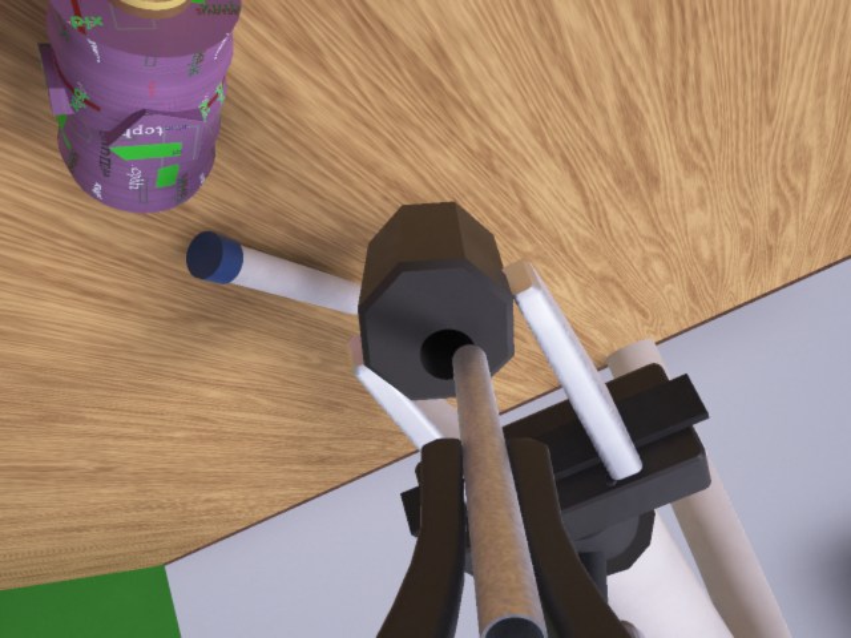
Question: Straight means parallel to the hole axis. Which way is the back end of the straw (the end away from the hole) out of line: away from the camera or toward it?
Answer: Toward it
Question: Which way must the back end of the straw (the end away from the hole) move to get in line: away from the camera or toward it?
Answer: Away from the camera
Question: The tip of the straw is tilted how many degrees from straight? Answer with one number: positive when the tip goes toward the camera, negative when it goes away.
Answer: -6.9°
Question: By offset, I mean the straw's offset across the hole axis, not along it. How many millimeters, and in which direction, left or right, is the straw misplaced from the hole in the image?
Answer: 4.5 mm, right
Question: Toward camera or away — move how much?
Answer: 1.2 mm away from the camera.
